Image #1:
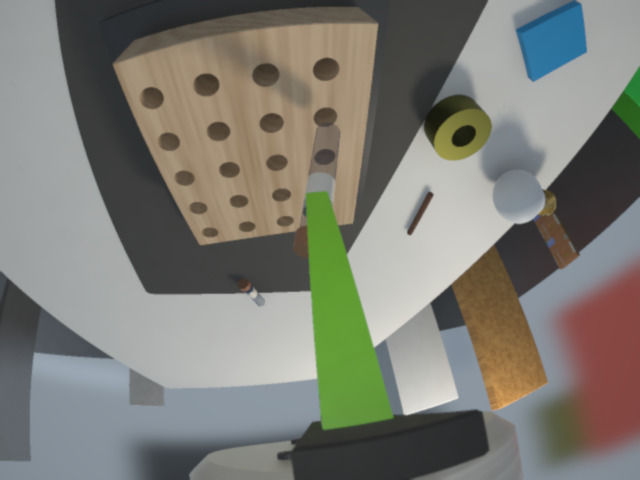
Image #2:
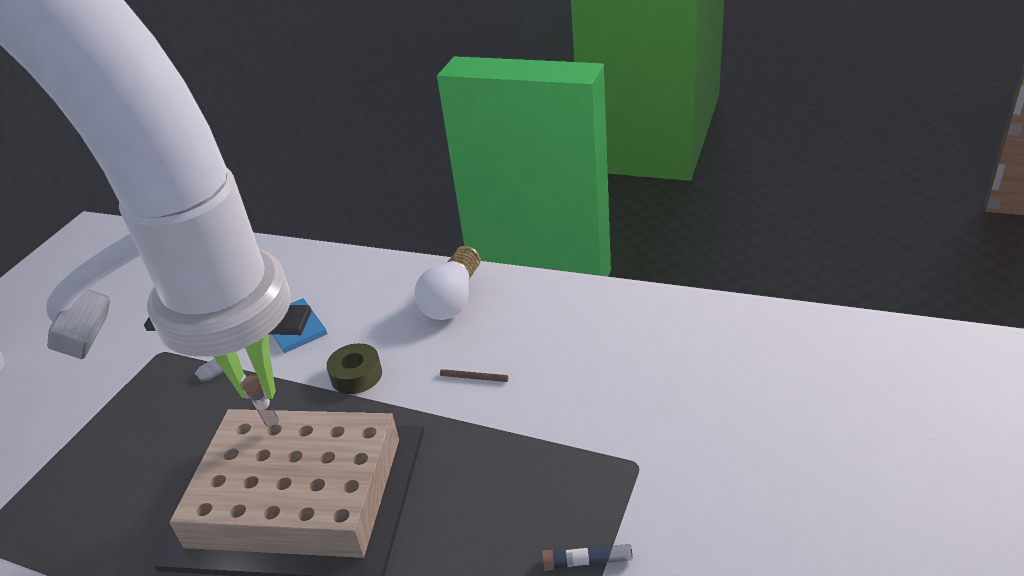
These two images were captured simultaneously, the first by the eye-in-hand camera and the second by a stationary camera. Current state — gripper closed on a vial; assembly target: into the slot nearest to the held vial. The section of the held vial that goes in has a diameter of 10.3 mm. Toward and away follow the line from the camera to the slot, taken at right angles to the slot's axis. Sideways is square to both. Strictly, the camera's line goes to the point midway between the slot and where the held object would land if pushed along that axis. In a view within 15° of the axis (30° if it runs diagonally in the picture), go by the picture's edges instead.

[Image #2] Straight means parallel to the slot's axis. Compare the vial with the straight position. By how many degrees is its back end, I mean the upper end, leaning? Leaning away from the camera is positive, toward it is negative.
-17.1°
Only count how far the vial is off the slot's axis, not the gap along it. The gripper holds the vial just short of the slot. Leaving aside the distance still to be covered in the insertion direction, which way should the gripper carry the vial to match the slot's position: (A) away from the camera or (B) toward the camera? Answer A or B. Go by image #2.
A
